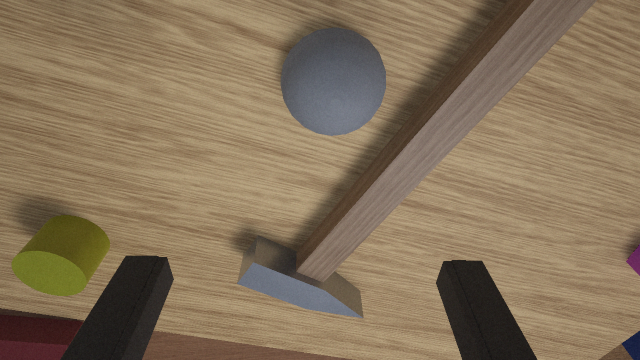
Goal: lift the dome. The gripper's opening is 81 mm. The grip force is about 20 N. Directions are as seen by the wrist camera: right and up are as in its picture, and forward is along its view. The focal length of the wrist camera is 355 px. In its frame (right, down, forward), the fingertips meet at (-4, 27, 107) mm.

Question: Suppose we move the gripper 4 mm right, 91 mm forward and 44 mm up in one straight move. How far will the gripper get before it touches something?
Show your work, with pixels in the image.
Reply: Path of the gripper's tip: (306, 269) to (319, 149)
Height above the table: 98 mm to -1 mm
After 83 mm, a finger hits the hammer at (401, 157).
Answer: About 83 mm

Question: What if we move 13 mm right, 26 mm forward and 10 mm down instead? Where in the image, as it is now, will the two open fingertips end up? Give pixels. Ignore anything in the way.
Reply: (234, 276) and (449, 279)

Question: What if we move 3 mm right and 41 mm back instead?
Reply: (90, 323) and (525, 327)

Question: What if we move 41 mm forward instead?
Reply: (212, 243) and (406, 246)

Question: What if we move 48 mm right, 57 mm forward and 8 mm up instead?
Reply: (326, 219) and (499, 222)

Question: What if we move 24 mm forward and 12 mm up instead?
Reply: (199, 218) and (417, 222)

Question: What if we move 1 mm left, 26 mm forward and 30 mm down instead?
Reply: (197, 330) and (411, 332)

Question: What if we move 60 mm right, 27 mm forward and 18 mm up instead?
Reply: (361, 201) and (572, 205)

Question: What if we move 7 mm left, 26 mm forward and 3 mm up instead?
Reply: (181, 243) and (397, 246)
